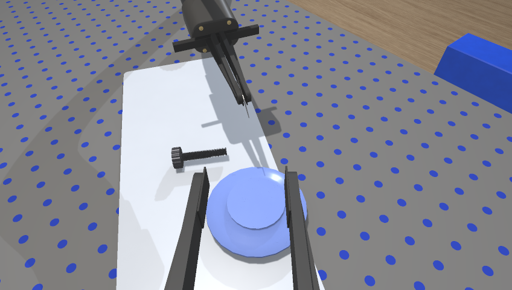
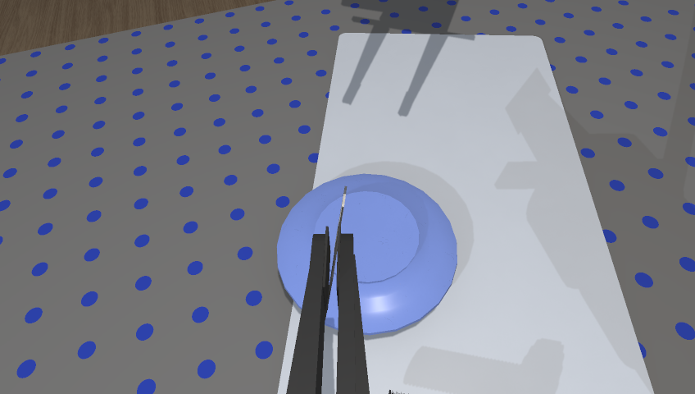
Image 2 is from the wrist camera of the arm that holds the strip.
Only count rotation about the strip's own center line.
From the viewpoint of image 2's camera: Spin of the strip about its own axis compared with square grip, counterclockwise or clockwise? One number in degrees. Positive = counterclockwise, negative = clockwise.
-9
